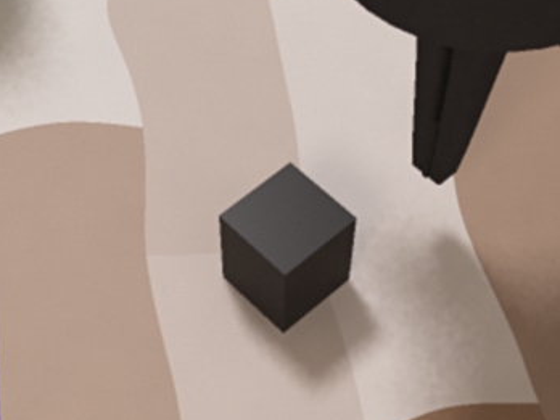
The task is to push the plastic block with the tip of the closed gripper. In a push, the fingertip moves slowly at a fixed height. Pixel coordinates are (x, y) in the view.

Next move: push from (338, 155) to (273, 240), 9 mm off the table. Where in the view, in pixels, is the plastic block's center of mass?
(286, 248)

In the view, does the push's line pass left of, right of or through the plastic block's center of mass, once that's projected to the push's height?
Left of it

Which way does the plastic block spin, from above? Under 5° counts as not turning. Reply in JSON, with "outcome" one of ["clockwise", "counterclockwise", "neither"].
{"outcome": "counterclockwise"}
